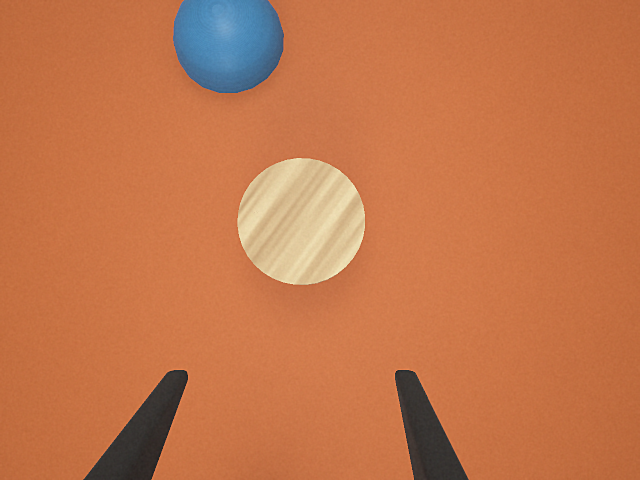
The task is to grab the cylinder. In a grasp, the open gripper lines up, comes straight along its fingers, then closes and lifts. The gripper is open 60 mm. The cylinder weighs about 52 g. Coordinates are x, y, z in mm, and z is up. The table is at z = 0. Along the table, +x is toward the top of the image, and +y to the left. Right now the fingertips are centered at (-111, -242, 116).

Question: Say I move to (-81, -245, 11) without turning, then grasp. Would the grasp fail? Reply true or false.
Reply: true

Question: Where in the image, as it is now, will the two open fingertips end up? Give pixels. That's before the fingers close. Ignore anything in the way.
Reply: (254, 278) and (371, 277)
